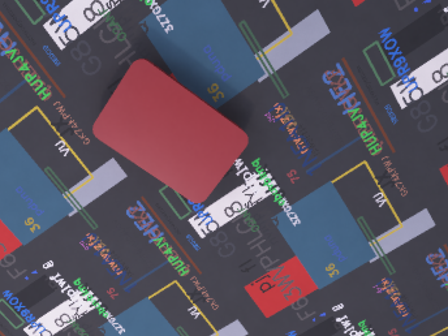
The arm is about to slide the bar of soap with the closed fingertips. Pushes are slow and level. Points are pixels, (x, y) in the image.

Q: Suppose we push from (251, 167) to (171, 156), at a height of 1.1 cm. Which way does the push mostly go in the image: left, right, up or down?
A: left

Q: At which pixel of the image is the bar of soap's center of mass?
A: (170, 131)

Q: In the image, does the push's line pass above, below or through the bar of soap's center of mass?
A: Below it

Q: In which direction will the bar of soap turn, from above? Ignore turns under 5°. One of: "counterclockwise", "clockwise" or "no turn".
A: clockwise
